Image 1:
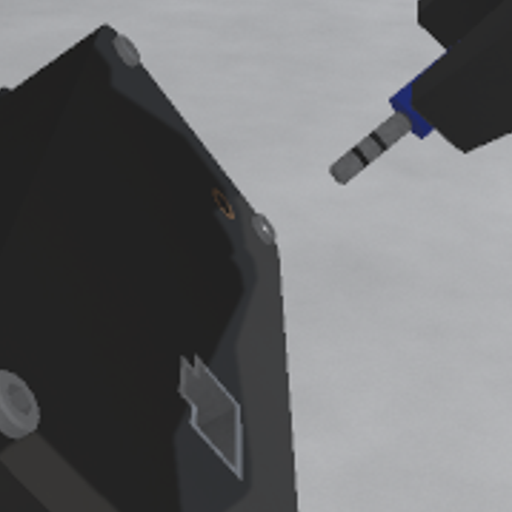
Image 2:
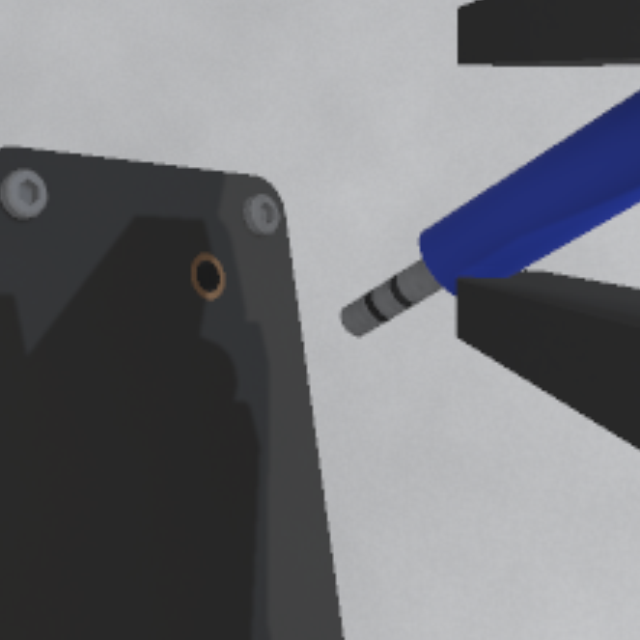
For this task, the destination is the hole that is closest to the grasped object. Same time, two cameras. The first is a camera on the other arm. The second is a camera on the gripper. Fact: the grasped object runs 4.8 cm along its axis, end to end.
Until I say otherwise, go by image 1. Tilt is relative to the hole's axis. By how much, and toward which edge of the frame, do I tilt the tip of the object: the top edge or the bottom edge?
6.3° toward the top edge

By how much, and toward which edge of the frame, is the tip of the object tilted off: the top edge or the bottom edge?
6.3° toward the bottom edge

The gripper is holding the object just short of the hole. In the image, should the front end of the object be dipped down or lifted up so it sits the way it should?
up

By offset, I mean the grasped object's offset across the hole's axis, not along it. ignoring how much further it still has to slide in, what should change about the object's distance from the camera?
make it farther

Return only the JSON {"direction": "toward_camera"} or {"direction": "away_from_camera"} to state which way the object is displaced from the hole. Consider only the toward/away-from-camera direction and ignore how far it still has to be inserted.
{"direction": "toward_camera"}

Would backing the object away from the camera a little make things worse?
No

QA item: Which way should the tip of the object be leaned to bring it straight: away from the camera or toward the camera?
The tip should be leaned 17.4° away from the camera.

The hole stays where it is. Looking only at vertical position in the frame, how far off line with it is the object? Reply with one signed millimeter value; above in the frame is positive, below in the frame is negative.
-6 mm
